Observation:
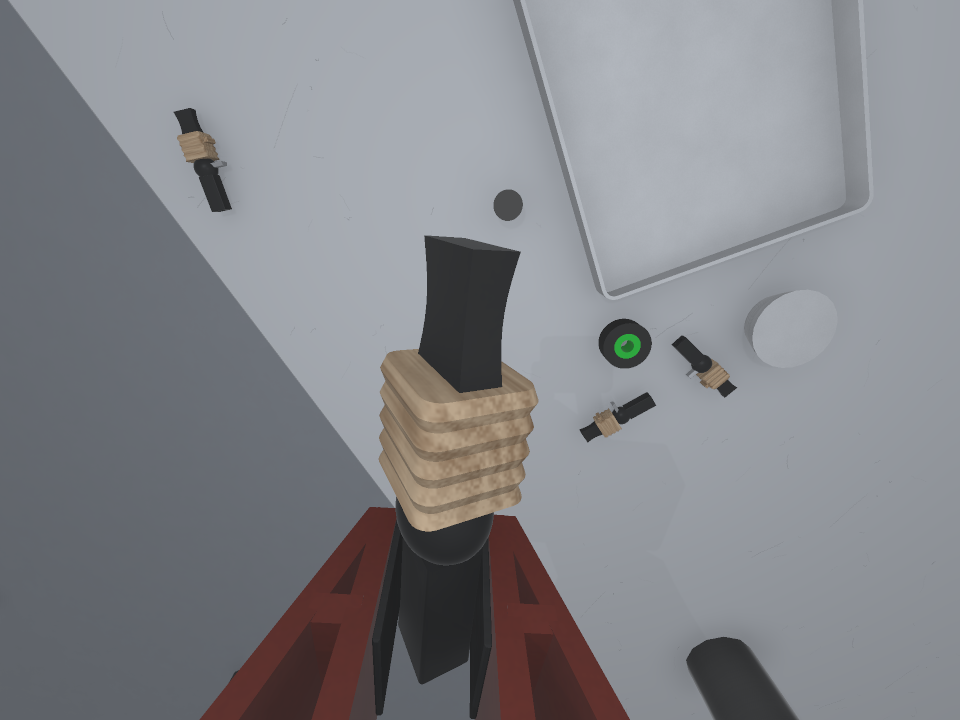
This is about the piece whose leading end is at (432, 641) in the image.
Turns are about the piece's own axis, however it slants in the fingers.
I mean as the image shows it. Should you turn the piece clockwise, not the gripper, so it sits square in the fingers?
Yes
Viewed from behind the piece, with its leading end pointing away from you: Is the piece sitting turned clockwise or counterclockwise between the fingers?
Counterclockwise
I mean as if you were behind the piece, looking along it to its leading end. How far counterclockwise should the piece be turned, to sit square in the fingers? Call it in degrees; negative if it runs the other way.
-28
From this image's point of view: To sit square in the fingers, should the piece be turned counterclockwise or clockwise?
Clockwise
